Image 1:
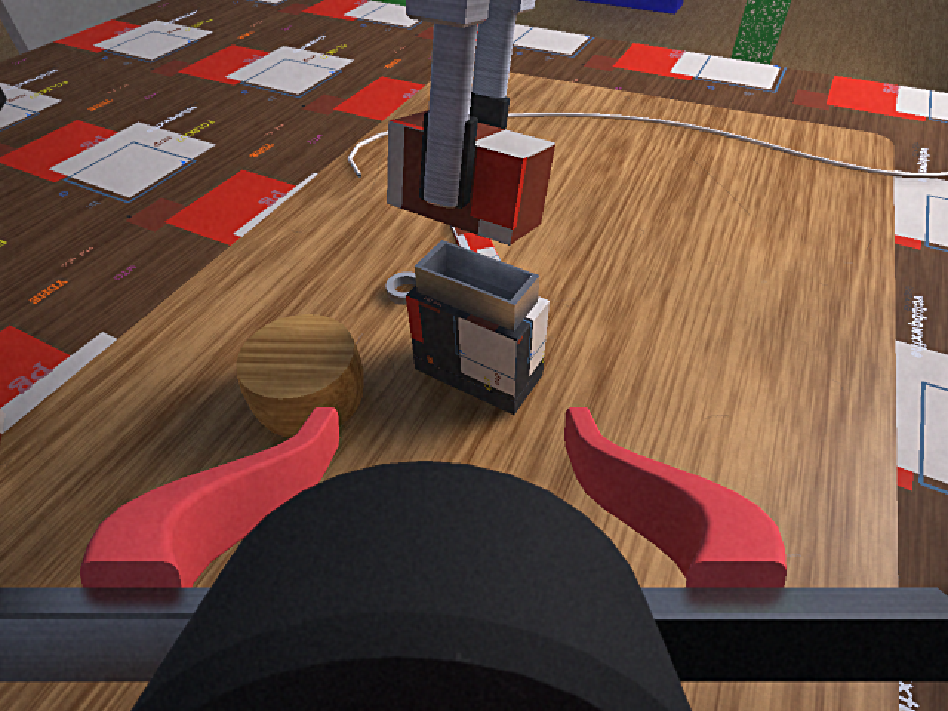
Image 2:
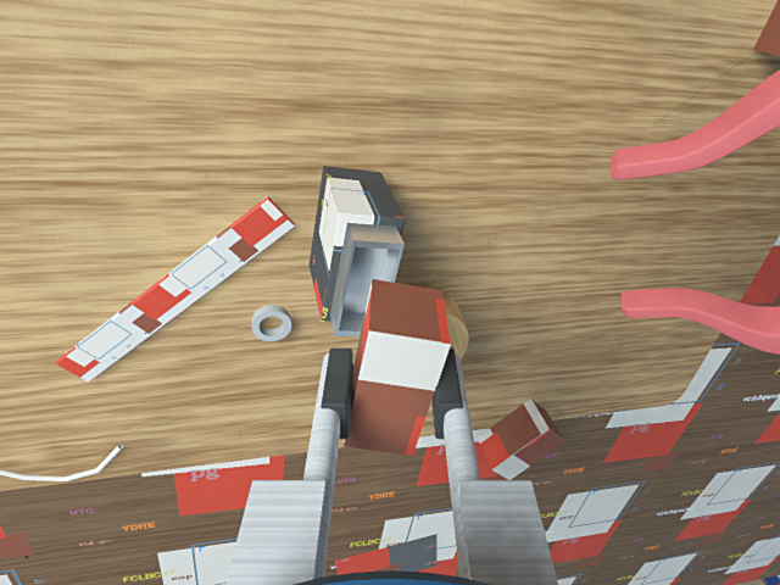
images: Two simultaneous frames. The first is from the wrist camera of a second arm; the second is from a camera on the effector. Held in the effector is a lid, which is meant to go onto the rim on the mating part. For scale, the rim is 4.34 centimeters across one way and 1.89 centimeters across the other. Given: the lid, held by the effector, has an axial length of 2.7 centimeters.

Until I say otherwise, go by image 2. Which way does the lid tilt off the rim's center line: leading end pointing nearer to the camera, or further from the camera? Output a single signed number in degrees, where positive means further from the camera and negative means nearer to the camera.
6
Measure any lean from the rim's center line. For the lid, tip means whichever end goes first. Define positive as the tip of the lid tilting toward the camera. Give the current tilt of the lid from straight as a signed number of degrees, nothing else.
-6
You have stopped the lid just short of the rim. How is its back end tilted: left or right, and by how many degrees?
Left, 12°
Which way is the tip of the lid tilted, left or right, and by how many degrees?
Right, 12 degrees
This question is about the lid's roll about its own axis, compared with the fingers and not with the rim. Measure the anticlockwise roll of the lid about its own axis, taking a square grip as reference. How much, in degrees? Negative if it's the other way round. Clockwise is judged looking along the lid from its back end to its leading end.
-11
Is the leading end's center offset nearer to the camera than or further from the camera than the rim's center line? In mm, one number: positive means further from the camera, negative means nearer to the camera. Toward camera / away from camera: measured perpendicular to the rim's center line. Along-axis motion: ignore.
3.6
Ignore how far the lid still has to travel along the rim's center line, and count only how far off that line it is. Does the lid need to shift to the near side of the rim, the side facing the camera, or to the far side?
near
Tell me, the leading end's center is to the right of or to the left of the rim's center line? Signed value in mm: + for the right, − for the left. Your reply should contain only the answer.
2.6
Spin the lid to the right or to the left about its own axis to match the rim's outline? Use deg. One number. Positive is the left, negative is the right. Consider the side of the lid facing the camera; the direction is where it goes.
-1
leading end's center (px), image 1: (463, 214)
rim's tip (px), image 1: (476, 270)
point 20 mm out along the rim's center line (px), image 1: (475, 225)
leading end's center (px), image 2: (392, 341)
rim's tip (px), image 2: (367, 292)
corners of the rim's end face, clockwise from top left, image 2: (353, 240), (404, 243), (380, 336), (334, 336)
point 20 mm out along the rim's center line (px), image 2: (379, 325)
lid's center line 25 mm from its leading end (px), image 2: (392, 394)
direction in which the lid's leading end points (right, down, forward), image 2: [0.00, -0.55, 0.84]
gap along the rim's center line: 26.0 mm
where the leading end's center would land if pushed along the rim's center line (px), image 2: (376, 296)
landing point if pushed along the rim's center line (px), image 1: (465, 274)
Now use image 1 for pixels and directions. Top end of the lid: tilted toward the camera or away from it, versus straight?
Away
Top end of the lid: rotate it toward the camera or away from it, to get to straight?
Toward
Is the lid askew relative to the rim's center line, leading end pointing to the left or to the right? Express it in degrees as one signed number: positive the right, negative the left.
-8
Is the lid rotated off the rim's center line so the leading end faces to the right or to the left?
left
